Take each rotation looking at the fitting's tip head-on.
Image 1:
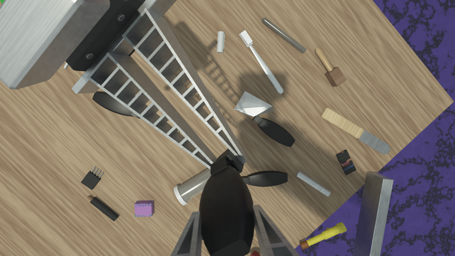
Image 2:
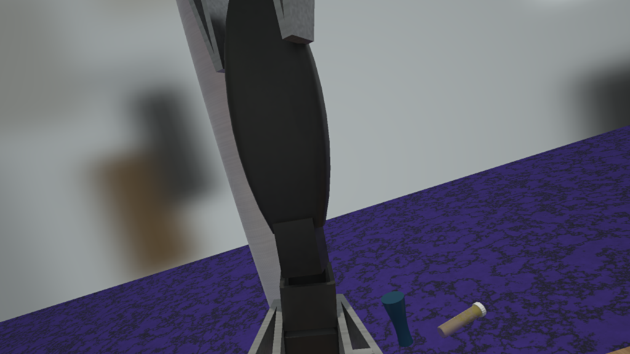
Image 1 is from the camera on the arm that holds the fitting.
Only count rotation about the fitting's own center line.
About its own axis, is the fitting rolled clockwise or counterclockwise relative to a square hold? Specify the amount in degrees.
25° clockwise
